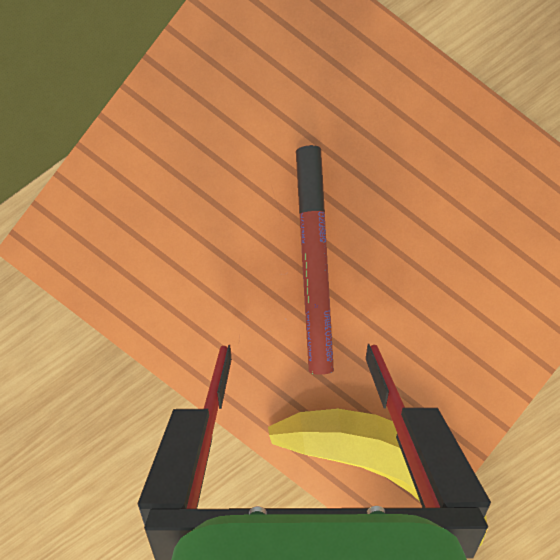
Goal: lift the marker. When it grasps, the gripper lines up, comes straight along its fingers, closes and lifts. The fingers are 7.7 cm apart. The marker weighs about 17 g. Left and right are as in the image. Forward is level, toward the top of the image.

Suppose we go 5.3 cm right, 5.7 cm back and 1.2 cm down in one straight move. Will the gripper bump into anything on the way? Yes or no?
Yes
